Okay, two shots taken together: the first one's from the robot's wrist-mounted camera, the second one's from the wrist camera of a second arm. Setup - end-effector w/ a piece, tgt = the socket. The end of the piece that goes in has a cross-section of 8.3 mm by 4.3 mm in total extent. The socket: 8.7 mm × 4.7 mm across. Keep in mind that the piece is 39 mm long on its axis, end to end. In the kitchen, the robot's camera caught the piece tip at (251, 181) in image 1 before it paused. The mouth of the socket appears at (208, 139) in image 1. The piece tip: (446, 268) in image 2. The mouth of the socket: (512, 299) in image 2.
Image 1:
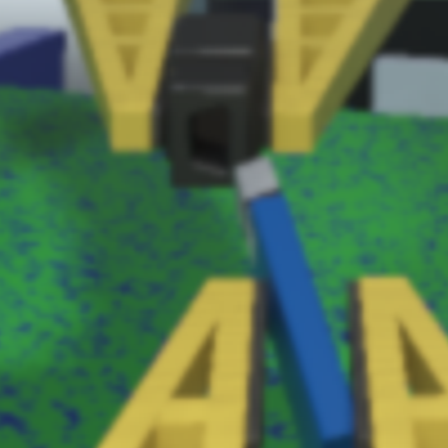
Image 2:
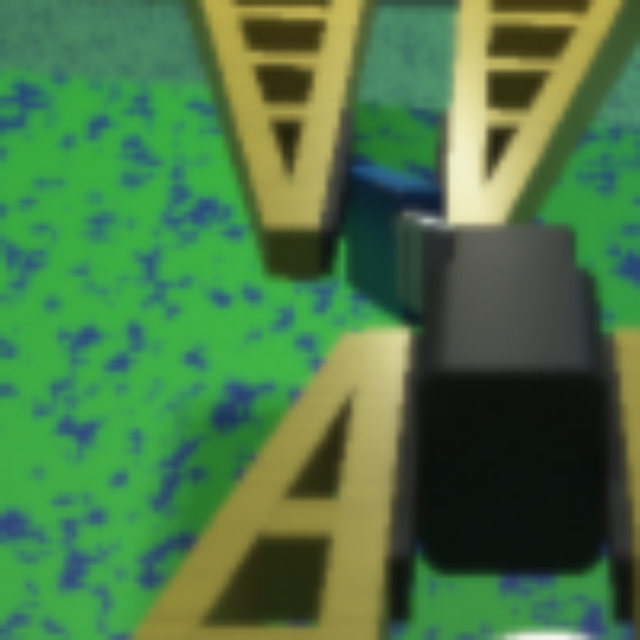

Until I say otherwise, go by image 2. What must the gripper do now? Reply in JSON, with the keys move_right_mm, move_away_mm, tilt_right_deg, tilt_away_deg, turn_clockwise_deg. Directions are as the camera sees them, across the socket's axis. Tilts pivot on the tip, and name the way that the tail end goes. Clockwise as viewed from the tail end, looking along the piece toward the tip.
{"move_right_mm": 5.5, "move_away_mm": -1.9, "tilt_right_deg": 14, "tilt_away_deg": -23, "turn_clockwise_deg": 2}
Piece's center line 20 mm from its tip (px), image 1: (292, 316)
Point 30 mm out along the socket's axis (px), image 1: (191, 259)
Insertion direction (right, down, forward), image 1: [-0.01, -0.34, 0.94]
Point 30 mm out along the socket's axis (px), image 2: (512, 139)
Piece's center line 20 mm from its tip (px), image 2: (399, 244)
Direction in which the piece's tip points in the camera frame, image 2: [0.25, -0.02, -0.97]
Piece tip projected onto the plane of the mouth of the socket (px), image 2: (443, 318)
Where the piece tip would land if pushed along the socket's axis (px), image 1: (253, 152)
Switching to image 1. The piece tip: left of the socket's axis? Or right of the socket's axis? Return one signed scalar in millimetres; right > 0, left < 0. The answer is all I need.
6
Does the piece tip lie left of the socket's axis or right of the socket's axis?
Right
